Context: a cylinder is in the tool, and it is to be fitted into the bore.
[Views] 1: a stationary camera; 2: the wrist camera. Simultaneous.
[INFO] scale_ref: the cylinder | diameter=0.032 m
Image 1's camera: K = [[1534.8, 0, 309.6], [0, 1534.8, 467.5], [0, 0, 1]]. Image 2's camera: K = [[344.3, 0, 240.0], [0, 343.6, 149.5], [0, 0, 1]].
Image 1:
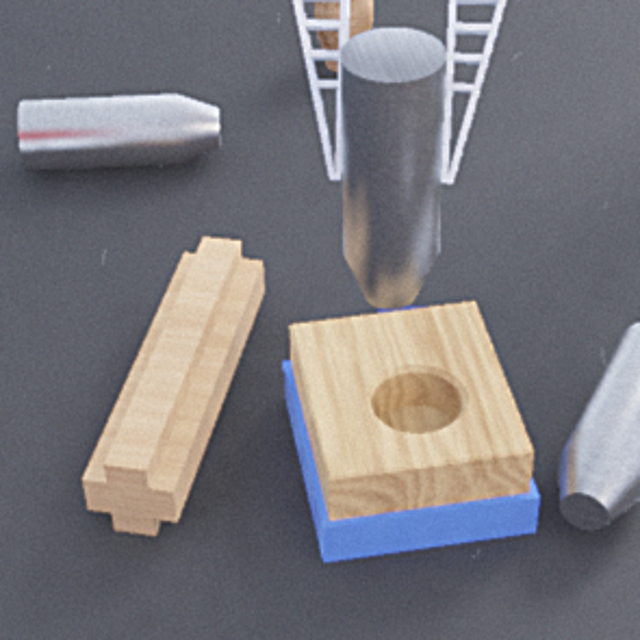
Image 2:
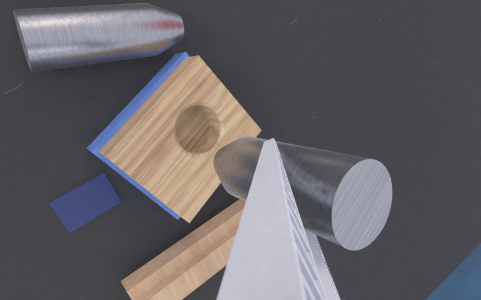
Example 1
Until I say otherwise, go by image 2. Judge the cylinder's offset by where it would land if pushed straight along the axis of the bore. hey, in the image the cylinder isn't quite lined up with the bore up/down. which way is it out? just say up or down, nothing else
down
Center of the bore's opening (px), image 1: (417, 398)
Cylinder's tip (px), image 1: (390, 293)
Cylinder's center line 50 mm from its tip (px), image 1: (391, 169)
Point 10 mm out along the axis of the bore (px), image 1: (417, 376)
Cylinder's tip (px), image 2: (227, 161)
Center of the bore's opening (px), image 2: (200, 130)
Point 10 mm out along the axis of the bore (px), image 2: (207, 131)
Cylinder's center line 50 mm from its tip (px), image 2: (285, 180)
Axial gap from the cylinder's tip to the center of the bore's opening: 38.7 mm
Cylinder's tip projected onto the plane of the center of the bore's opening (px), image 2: (196, 151)
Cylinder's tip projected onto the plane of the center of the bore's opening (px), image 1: (389, 378)
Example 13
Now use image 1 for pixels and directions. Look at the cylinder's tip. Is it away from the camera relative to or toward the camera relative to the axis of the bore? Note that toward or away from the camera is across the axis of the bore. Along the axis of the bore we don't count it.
Away
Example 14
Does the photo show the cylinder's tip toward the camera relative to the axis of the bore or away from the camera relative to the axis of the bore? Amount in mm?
Away, 10.1 mm
